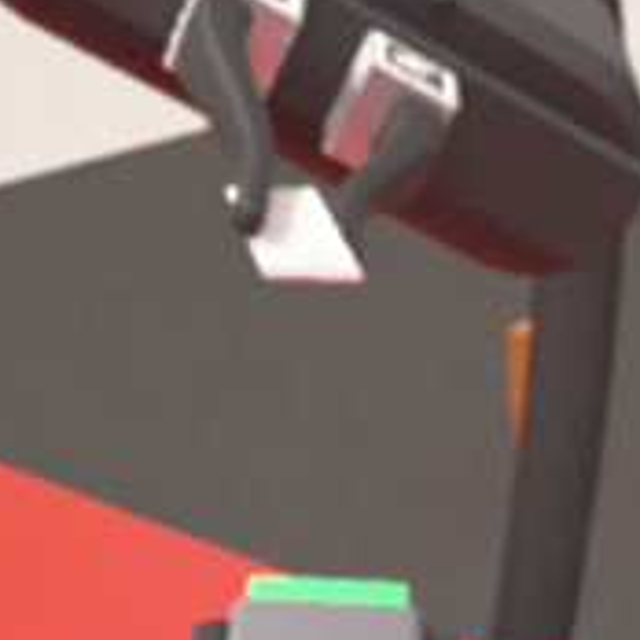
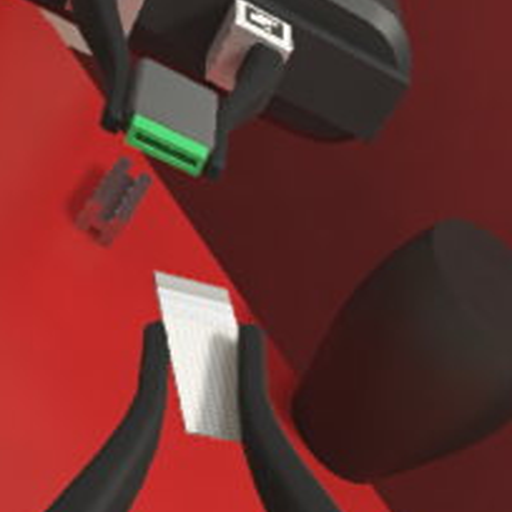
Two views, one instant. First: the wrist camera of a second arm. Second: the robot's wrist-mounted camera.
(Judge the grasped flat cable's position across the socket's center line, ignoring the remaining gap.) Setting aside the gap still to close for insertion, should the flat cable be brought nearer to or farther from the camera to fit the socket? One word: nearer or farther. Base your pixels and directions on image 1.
farther

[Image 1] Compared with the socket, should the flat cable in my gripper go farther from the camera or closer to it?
It should go farther from the camera.

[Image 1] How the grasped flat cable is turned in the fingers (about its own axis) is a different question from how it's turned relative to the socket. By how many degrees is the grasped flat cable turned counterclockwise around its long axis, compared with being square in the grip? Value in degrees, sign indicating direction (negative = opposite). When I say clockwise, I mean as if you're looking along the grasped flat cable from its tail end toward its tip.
-23

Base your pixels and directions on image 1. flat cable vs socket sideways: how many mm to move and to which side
4.2 mm, right

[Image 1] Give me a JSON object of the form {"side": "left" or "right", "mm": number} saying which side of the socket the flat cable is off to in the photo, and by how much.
{"side": "left", "mm": 4.2}

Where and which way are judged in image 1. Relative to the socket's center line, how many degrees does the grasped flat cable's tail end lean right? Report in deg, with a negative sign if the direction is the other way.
-13

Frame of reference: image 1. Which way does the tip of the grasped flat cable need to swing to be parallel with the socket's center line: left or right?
left
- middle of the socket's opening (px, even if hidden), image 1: [328, 599]
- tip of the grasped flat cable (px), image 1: [315, 279]
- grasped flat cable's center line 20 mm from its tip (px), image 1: [288, 226]
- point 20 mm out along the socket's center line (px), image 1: [333, 506]
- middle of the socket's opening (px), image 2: [165, 150]
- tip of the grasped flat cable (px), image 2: [190, 282]
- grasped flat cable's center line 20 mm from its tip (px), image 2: [210, 366]
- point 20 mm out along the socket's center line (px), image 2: [158, 198]
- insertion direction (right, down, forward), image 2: [-0.04, -0.67, 0.75]
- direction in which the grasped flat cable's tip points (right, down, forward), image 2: [-0.23, -0.73, 0.64]
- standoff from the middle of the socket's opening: 61.5 mm
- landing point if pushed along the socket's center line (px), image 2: [204, 116]
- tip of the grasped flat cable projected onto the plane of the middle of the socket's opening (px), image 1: [294, 508]

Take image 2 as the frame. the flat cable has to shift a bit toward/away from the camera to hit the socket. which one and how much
away, 9.1 mm

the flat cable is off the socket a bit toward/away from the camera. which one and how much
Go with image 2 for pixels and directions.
toward, 9.1 mm

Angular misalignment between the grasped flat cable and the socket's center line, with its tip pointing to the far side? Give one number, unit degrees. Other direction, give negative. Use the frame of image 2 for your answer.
-5

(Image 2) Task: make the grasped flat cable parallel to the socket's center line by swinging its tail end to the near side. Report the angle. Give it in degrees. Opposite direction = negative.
5
